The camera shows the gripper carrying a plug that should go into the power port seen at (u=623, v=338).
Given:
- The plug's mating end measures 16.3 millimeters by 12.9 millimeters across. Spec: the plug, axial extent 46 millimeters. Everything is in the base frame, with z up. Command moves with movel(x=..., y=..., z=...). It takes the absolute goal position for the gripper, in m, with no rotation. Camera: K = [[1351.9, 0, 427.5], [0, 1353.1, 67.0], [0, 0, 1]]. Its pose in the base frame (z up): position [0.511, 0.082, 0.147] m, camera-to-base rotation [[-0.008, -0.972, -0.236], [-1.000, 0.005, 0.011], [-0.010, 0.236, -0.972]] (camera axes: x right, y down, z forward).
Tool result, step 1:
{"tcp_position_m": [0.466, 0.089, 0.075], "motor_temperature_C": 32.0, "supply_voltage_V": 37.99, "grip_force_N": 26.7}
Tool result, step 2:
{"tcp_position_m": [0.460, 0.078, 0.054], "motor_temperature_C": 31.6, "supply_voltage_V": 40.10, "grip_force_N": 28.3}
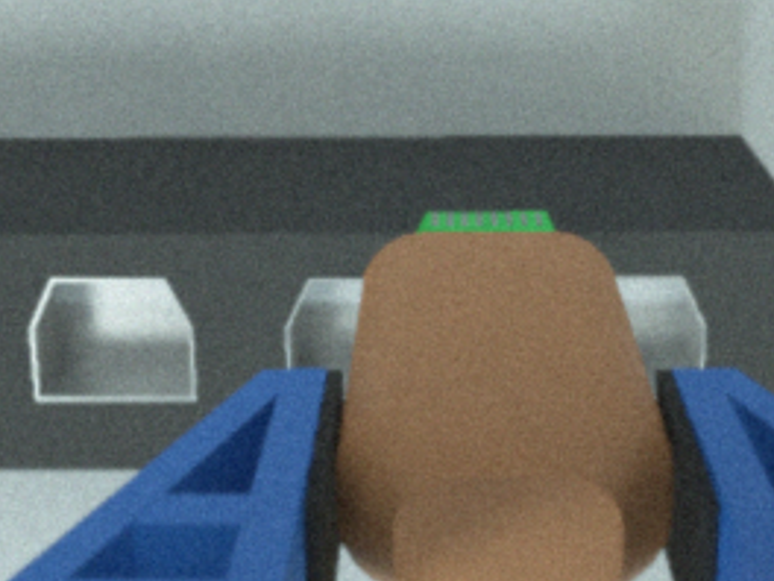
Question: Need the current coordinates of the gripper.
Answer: [0.460, 0.078, 0.054]
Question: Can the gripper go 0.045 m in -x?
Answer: movel(x=0.415, y=0.078, z=0.054)
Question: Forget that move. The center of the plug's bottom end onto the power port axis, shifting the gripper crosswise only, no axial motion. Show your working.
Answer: Now at [0.460, 0.078, 0.054]
Move by [-0.013, -0.015, 0.000]
x: 0.460 - 0.013 = 0.447
y: 0.078 - 0.015 = 0.063
z: 0.054 + 0.000 = 0.054
So: movel(x=0.447, y=0.063, z=0.054)
